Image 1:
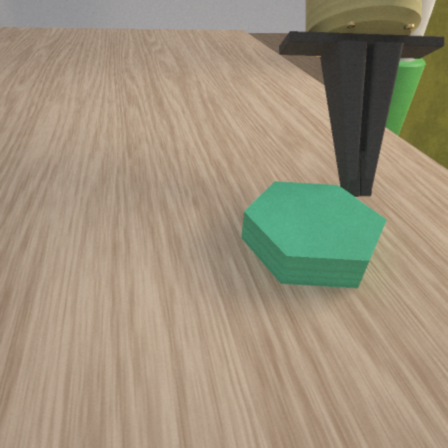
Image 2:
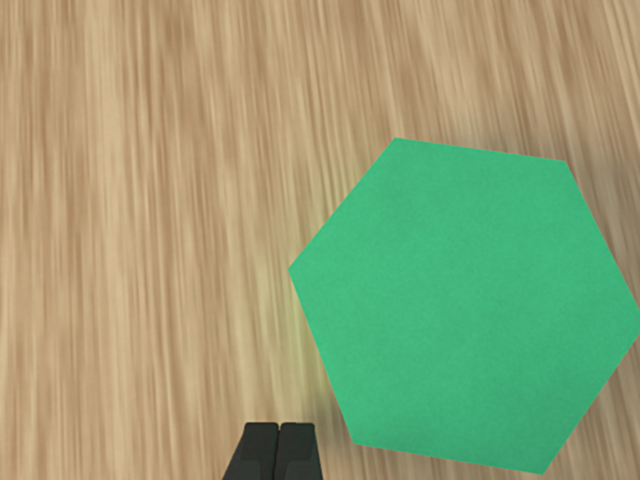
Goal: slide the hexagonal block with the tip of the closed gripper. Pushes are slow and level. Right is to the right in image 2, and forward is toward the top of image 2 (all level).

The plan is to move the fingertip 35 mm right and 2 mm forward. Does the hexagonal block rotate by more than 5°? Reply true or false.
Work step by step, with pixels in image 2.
The push goes from (280, 440) to (434, 431).
In image 2, it goes mostly right.
The center of mass is at (452, 297).
The push's line passes below the center of mass.
Pushing right, below the center of mass, turns it counterclockwise.
Answer: true
